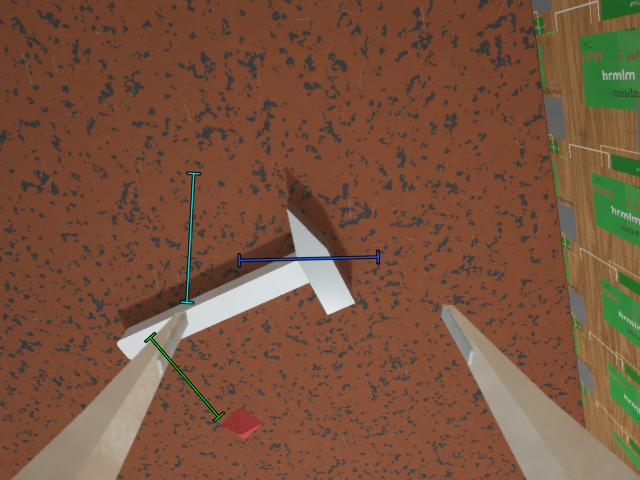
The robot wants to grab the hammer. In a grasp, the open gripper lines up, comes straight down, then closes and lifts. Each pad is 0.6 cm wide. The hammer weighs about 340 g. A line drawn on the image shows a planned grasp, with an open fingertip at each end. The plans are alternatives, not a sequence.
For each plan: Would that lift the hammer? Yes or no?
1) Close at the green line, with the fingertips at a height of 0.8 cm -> No
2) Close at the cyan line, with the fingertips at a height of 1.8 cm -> No
